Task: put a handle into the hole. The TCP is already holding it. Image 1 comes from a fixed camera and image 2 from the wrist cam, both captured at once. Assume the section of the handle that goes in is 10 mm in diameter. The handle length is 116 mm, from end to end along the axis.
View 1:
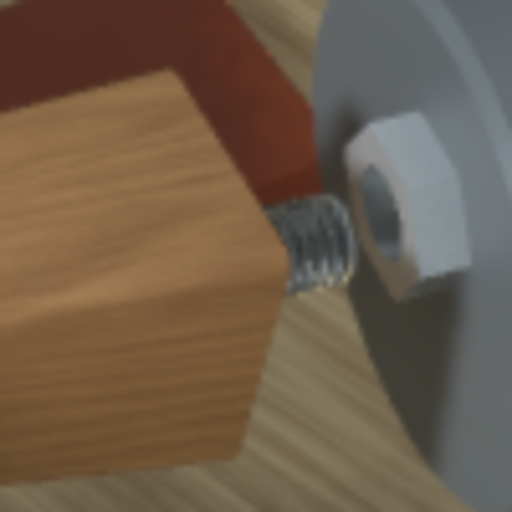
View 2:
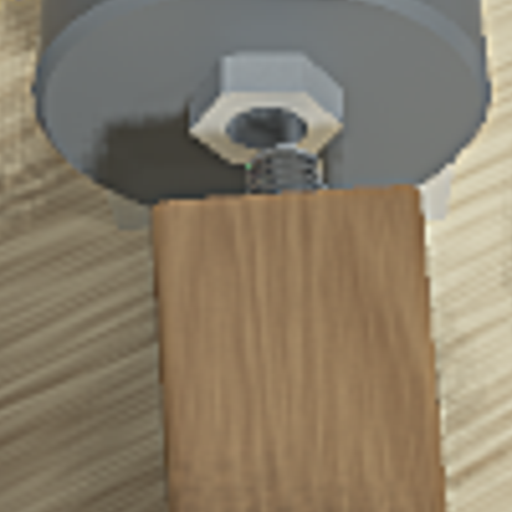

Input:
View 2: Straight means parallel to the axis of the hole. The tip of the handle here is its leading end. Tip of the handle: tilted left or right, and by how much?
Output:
Left by 2°

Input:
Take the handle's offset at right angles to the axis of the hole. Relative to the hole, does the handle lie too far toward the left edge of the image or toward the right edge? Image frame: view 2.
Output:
It lies too far toward the right edge.

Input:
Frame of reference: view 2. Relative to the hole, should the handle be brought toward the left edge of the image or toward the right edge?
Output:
It should be brought toward the left edge.

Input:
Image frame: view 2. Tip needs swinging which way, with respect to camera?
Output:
Toward the camera.

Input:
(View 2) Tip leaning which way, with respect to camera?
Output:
Away from the camera.
